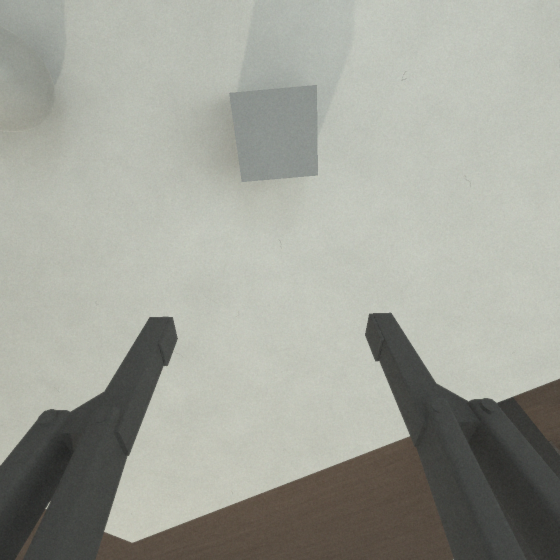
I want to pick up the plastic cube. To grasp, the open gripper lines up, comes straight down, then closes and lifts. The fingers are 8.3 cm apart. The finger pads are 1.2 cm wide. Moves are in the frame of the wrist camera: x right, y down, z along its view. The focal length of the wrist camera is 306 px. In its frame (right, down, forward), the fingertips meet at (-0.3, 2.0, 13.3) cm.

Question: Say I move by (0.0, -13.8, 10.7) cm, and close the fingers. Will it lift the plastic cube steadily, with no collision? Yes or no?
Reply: Yes

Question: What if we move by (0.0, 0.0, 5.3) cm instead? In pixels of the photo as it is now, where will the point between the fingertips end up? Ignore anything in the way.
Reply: (274, 312)

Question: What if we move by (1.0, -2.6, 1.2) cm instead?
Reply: (292, 266)

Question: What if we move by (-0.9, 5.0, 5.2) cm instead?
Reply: (259, 395)

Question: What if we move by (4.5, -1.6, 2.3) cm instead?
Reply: (360, 288)
